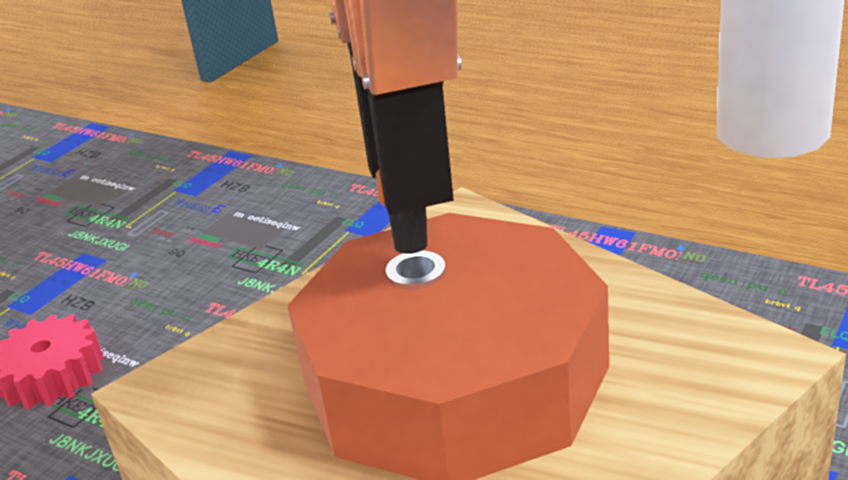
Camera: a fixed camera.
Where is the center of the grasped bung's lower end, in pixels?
(410, 245)
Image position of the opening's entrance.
(415, 267)
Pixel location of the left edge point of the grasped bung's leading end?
(394, 247)
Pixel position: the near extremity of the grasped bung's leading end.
(412, 253)
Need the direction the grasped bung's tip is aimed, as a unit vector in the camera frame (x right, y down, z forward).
[0.08, 0.87, 0.49]
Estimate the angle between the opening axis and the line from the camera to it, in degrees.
56°
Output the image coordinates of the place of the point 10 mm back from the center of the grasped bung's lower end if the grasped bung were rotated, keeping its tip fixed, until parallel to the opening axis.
(407, 221)
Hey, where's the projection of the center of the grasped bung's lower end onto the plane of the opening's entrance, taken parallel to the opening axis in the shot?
(413, 266)
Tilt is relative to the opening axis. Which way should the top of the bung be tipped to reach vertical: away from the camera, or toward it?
toward
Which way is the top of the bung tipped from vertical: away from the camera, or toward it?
away
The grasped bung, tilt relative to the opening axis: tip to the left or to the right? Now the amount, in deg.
Left, 2°
